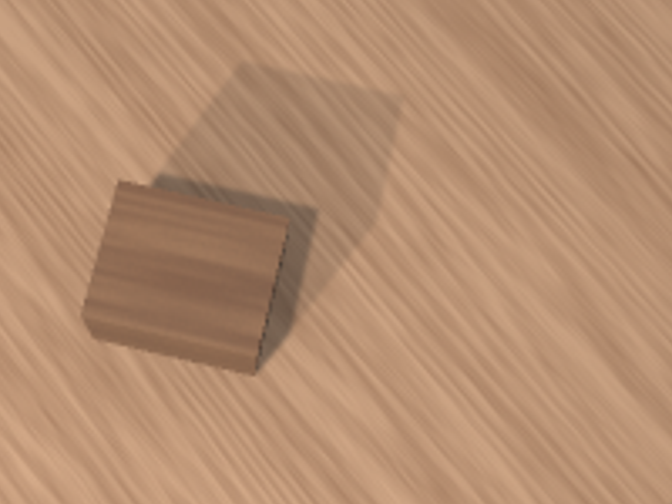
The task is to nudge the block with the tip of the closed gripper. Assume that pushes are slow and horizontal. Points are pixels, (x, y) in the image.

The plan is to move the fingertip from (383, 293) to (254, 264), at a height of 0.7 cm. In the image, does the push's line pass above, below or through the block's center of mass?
Above it

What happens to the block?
It slides, and turns counterclockwise by about 10° (seen from above).
